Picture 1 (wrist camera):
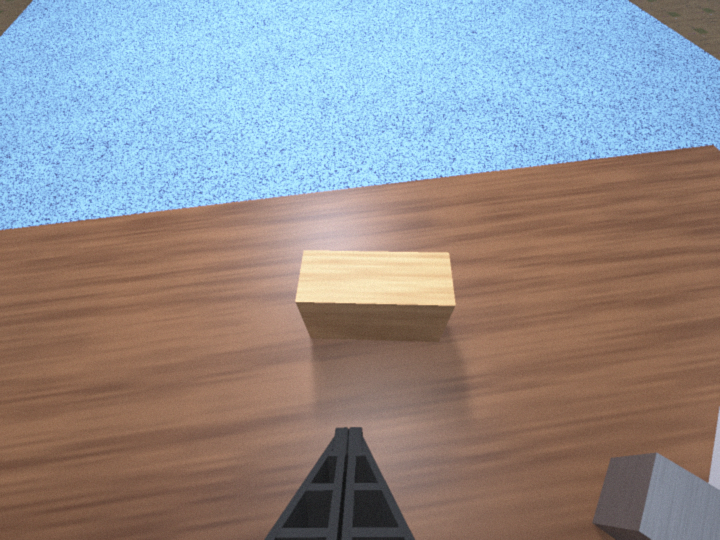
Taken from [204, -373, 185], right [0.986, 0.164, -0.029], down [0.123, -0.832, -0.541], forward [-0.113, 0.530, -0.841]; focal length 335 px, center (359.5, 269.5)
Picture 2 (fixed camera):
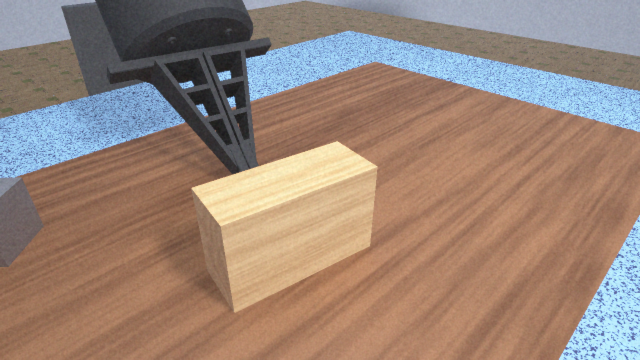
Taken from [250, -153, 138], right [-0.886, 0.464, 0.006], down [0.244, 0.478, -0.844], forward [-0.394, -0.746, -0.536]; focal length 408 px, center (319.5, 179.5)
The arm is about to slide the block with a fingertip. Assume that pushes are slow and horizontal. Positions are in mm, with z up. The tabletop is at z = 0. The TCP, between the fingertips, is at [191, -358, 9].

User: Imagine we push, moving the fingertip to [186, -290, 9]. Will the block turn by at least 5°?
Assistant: Yes
